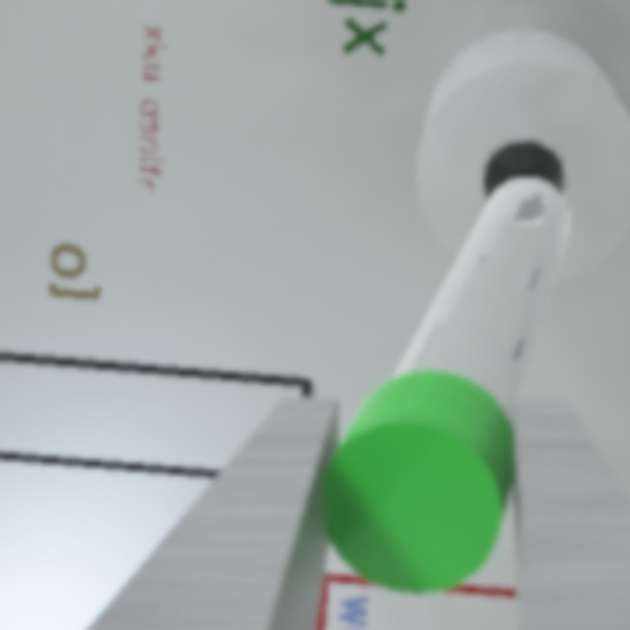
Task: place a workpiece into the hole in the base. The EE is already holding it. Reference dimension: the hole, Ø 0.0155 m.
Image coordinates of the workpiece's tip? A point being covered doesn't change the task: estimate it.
[528, 218]
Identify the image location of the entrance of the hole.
[524, 182]
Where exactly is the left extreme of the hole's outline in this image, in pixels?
[483, 182]
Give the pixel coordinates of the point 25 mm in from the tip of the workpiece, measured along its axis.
[511, 258]
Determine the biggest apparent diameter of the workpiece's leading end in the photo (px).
77
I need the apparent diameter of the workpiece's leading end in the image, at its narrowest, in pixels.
73
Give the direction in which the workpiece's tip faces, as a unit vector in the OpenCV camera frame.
[0.13, -0.20, 0.97]
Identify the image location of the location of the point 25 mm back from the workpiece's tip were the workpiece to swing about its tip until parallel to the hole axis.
[533, 257]
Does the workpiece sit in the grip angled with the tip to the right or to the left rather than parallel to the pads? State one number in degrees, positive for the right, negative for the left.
8
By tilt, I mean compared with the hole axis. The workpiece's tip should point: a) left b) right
a
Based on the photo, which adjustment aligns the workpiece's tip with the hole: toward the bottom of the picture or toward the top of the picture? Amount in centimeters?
0.04 cm up
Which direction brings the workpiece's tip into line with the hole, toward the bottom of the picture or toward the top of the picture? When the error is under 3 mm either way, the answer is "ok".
ok
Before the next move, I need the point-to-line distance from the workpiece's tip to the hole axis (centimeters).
0.04
